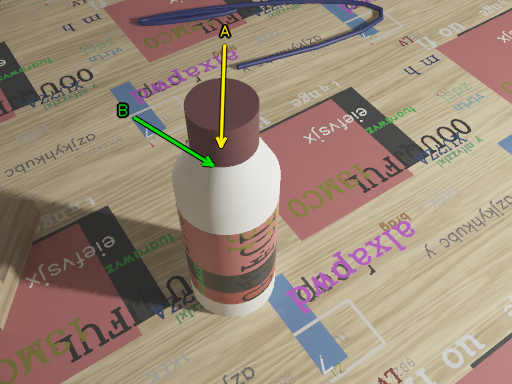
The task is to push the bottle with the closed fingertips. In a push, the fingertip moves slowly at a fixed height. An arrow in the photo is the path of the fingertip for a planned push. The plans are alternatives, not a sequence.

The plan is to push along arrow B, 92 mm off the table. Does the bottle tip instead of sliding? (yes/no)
yes

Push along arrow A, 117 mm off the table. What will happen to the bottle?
It starts to tip over.
